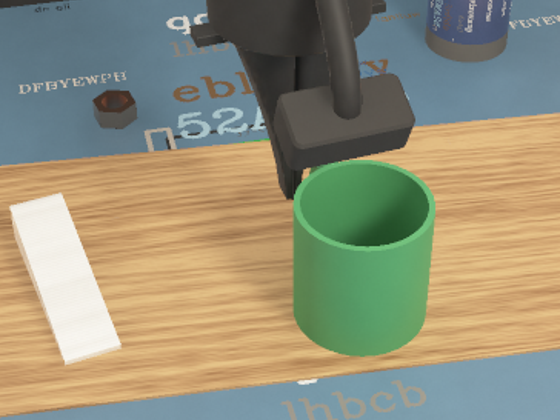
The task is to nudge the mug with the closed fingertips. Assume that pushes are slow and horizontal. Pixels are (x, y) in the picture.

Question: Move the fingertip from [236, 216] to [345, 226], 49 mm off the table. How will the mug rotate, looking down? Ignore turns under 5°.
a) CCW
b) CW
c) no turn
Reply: b
